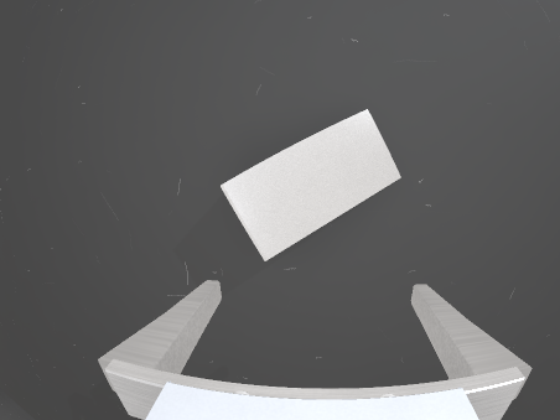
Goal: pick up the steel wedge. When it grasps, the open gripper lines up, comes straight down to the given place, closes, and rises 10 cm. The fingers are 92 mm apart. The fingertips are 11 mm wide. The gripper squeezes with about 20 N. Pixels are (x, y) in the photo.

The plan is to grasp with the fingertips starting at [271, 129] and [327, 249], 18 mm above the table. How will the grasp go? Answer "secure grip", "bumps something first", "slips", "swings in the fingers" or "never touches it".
secure grip
